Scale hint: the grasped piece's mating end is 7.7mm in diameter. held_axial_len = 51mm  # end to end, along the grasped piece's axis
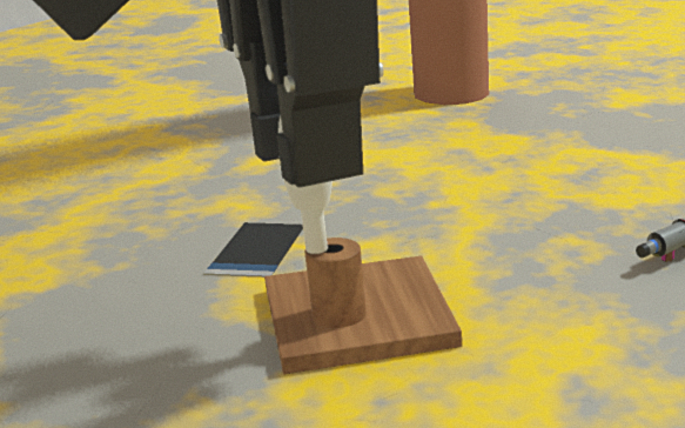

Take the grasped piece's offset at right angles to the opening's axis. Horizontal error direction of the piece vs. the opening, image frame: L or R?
L

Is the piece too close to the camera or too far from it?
Too close

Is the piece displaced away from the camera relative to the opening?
No

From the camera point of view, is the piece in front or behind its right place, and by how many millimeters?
In front, 2 mm
